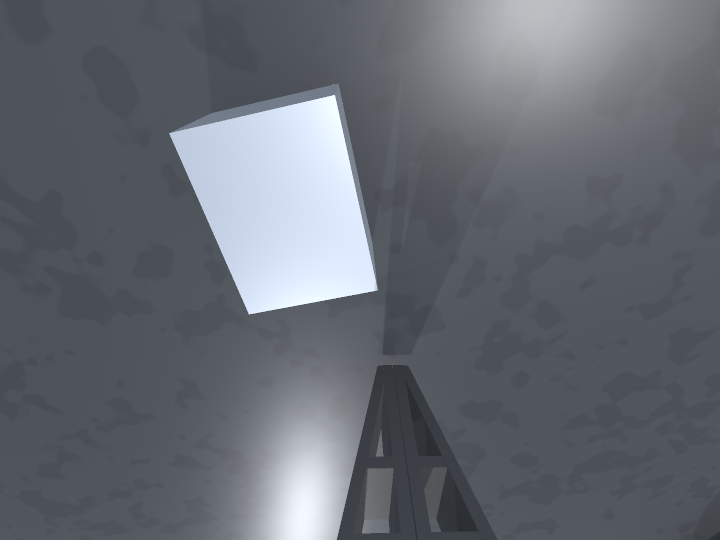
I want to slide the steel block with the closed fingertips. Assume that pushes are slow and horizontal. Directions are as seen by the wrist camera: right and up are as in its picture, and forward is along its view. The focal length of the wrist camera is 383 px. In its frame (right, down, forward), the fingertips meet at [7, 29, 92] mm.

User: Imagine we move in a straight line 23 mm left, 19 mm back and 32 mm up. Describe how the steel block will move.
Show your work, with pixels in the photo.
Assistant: The push goes from [390, 390] to [280, 254].
In the photo, it goes mostly up.
The center of mass is at [293, 200]. Projected to the push's height, it's at [294, 195].
The push's line passes left of the center of mass.
Pushing up, left of the center of mass, turns it clockwise.
Answer: It slides, and turns clockwise by about 15° (seen from above).
